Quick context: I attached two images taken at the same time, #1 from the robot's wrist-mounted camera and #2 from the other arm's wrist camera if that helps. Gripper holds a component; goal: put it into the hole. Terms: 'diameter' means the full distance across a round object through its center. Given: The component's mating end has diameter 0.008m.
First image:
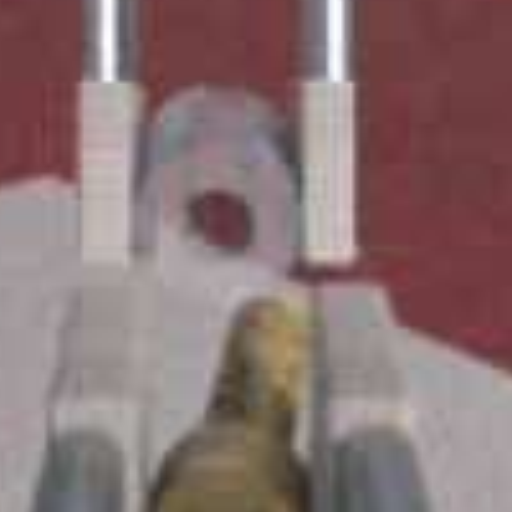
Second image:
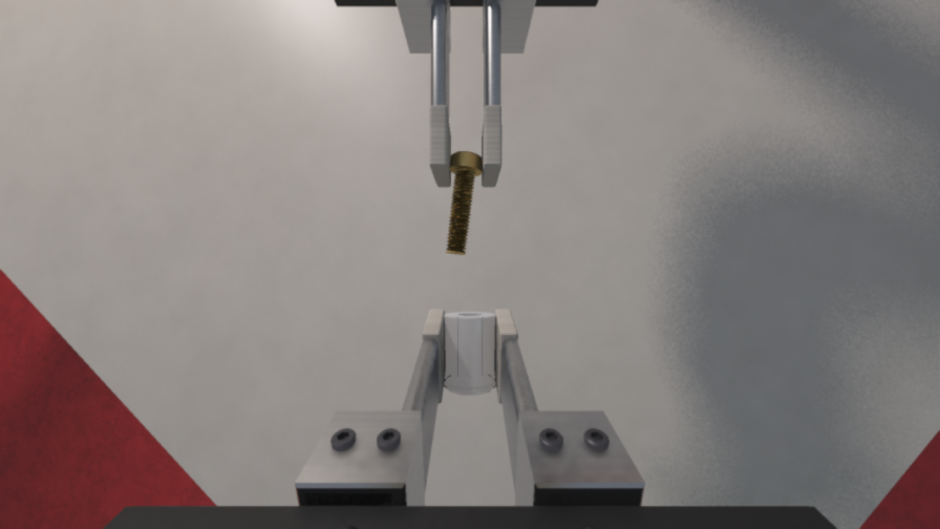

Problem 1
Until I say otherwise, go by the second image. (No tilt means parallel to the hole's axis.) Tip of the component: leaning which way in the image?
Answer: Left
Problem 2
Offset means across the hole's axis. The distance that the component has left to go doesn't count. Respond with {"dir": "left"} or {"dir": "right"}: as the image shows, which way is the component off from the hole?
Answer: {"dir": "left"}
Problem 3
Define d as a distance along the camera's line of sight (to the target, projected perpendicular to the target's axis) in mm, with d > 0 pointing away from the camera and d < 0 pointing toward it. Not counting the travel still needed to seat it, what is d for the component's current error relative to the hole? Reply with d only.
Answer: 3
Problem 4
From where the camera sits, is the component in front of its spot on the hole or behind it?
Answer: behind
